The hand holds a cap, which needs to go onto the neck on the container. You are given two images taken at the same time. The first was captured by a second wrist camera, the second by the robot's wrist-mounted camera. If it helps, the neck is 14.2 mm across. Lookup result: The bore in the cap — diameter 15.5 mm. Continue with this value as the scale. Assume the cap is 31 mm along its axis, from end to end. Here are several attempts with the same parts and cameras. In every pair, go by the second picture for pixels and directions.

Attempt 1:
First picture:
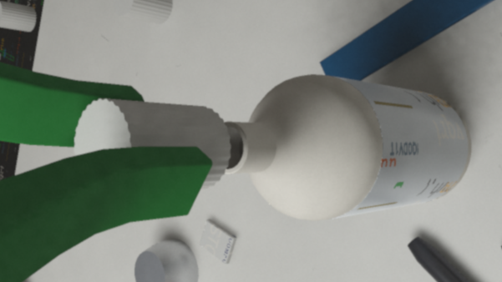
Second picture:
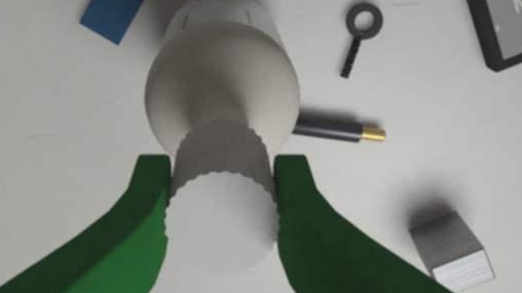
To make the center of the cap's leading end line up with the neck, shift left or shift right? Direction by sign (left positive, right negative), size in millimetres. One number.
0.0
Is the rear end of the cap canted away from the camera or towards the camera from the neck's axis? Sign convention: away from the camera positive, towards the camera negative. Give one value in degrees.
0.0
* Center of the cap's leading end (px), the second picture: (222, 162)
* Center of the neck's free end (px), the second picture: (222, 146)

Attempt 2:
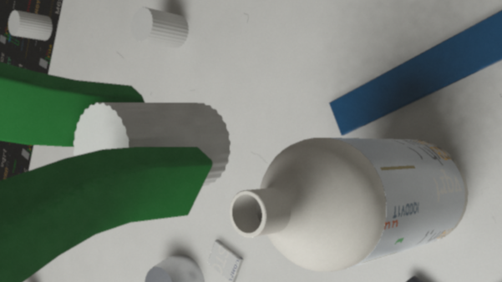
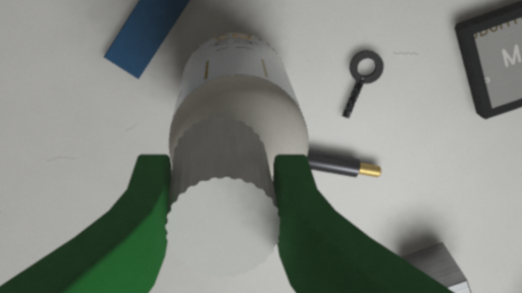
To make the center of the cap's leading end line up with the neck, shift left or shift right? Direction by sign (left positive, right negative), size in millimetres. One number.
-5.3
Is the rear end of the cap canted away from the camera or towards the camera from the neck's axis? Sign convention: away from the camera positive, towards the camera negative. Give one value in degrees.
3.0
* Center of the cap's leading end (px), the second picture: (219, 160)
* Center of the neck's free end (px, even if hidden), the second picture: (242, 193)

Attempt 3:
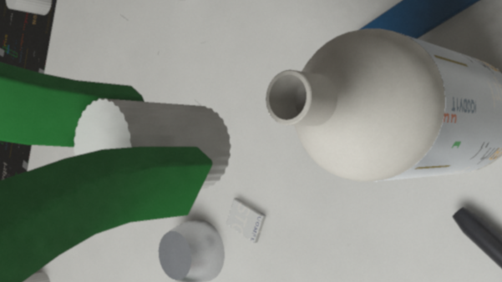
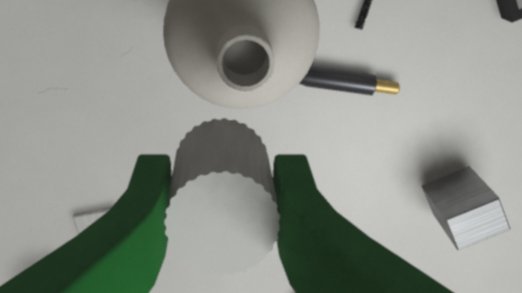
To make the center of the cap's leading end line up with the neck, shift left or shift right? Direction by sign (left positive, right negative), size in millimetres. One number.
-7.0
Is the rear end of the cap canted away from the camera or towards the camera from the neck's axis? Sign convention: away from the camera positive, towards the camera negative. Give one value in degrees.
0.1
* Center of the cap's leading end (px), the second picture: (221, 162)
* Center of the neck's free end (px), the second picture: (245, 63)

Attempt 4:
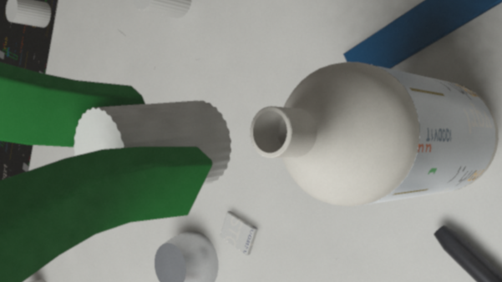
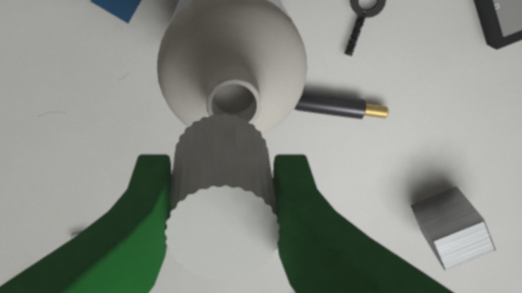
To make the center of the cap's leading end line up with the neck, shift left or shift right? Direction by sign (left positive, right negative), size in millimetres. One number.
-3.3
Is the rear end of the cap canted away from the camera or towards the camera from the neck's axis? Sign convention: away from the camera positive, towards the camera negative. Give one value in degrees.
7.1
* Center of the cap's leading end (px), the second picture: (221, 156)
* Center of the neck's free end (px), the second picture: (234, 105)

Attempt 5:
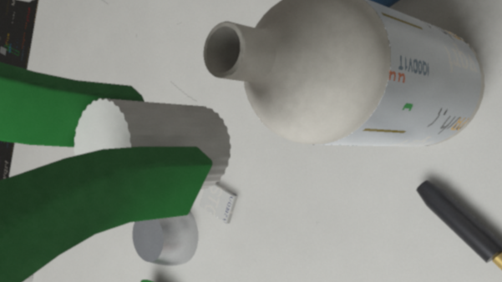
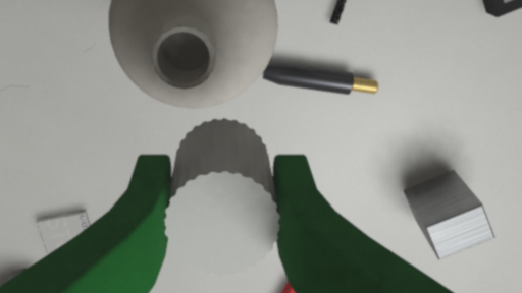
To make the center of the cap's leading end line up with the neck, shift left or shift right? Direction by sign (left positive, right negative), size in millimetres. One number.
11.7
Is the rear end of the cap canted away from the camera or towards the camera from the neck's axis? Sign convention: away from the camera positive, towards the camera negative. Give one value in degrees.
-0.1
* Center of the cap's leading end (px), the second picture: (222, 162)
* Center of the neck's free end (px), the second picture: (183, 58)

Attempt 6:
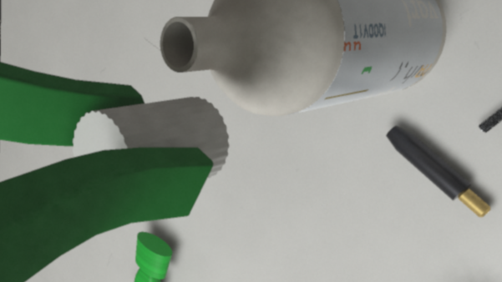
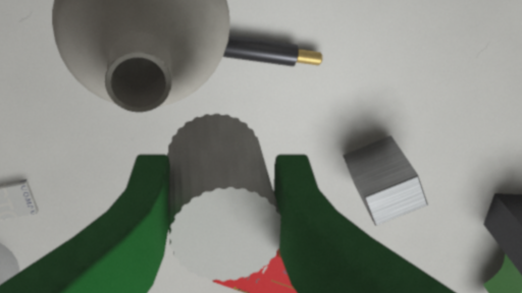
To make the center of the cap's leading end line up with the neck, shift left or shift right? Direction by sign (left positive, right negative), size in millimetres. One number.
15.6
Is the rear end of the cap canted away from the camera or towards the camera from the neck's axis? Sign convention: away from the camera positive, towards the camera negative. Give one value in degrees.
0.0
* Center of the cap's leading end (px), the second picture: (214, 155)
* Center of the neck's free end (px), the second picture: (138, 82)
